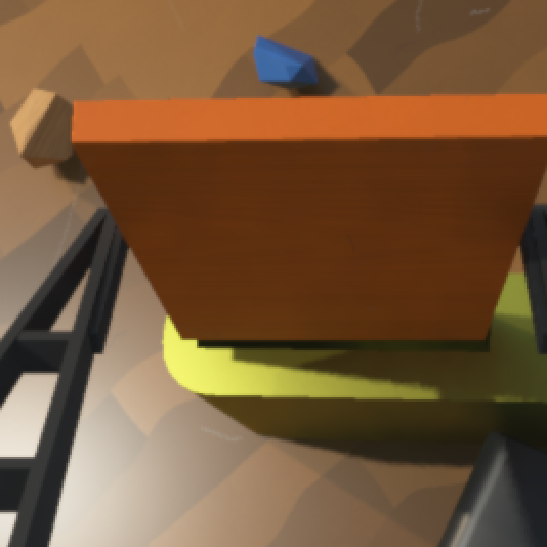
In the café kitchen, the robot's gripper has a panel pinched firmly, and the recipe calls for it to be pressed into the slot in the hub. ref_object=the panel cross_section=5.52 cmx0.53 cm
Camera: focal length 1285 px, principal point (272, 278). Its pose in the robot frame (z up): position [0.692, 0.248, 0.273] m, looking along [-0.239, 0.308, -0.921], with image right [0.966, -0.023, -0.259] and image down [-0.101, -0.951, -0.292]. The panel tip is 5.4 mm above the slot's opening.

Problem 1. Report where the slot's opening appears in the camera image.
(339, 334)
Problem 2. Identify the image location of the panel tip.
(332, 326)
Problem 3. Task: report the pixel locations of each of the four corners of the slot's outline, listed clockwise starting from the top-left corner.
(198, 318), (490, 319), (489, 352), (196, 348)
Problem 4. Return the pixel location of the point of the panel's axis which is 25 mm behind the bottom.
(328, 287)
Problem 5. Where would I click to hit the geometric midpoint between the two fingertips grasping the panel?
(322, 217)
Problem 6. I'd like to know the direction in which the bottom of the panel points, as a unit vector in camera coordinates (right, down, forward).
[0.07, 0.29, 0.95]
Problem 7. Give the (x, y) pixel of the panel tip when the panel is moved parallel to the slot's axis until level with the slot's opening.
(338, 333)
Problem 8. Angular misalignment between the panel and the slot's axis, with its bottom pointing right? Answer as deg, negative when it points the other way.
-11
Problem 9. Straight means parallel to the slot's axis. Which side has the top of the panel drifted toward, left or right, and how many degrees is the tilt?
Right, 11°
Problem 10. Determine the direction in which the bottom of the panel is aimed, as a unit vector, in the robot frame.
[-0.19, 0.02, -0.98]
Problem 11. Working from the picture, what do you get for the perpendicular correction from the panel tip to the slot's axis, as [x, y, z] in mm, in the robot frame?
[0.2, -0.2, 0.0]
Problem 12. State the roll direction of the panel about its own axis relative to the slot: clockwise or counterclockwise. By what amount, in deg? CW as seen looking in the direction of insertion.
3 deg counterclockwise
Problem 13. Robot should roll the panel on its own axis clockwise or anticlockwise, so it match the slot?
clockwise
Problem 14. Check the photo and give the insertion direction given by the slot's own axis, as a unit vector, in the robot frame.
[0.00, 0.00, -1.00]
